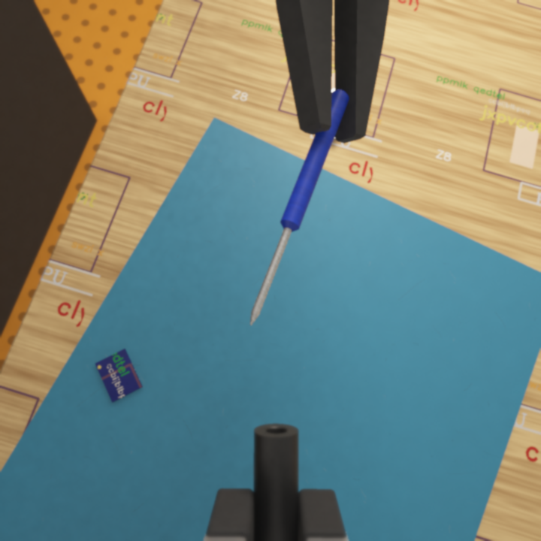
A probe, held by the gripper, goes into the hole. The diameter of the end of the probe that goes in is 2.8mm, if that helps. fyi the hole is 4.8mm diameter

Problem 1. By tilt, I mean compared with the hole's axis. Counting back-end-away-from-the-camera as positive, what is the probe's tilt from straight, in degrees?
17.6 degrees
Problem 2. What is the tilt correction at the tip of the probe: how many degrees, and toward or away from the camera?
17.6° away from the camera
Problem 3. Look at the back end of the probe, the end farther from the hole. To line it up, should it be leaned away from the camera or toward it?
Toward it
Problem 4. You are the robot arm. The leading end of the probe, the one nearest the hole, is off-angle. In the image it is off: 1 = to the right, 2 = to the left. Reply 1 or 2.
2
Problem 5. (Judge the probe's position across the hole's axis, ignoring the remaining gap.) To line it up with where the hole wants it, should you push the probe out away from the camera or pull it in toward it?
Pull in
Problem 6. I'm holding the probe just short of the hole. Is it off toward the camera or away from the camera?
It's off away from the camera.
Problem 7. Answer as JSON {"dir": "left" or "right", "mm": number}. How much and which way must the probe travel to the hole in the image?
{"dir": "right", "mm": 7.0}
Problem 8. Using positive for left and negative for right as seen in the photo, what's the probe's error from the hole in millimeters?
+7.0 mm
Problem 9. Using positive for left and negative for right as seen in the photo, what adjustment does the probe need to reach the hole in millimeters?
-7.0 mm
